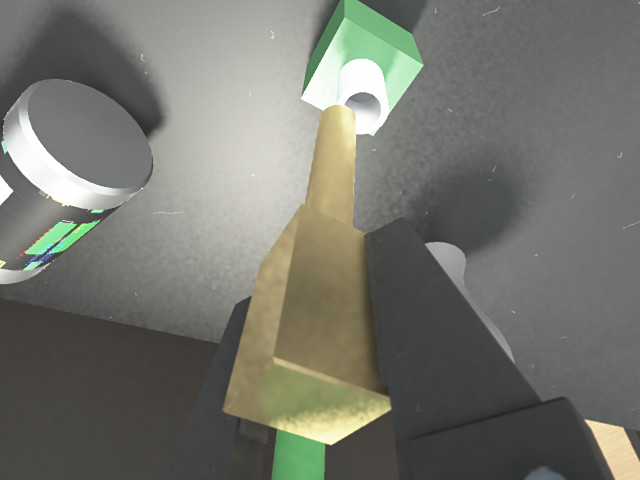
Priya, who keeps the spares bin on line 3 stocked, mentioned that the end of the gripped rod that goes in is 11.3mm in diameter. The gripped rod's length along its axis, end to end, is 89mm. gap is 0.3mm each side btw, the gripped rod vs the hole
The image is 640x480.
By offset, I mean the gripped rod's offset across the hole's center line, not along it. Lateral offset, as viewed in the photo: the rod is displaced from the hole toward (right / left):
Left
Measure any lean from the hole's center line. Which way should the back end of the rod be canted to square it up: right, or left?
It should be canted right.
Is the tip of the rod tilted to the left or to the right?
The tip is tilted to the right.
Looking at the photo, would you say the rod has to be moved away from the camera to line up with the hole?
No
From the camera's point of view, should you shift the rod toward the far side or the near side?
The near side
